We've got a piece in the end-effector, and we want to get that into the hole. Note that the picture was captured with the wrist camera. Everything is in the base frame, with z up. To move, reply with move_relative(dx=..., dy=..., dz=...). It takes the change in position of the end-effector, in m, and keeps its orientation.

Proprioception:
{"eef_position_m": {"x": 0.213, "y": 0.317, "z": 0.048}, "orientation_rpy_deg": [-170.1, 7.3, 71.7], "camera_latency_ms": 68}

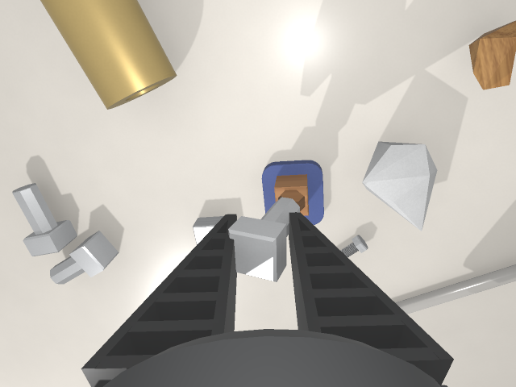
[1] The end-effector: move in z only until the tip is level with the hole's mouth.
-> move_relative(dx=0.000, dy=0.000, dz=-0.008)
